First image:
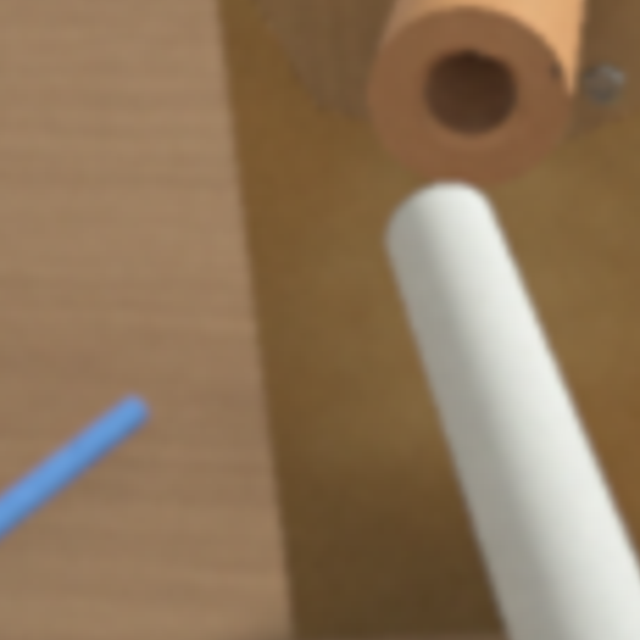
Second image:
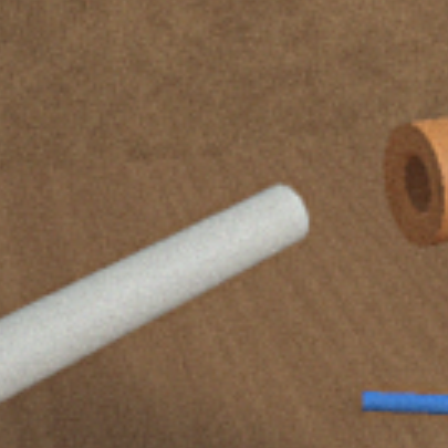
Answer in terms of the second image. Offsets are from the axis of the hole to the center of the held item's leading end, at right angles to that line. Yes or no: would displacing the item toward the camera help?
Yes

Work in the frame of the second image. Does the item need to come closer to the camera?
Yes.

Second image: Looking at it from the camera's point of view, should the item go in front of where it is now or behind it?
front

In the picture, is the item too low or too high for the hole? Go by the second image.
It's too low in the picture.

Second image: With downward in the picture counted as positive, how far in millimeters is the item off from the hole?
+1.1 mm

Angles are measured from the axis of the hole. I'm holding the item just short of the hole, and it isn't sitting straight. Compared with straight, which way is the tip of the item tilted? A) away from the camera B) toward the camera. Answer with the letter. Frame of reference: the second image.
A

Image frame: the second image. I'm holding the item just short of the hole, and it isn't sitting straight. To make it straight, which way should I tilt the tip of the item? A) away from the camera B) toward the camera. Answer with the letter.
B

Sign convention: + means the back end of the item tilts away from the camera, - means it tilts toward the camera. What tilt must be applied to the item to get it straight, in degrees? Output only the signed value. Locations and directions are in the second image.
+15

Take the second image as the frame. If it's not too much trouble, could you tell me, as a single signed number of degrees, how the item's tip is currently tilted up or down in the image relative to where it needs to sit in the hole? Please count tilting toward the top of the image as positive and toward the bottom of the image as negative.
+15°
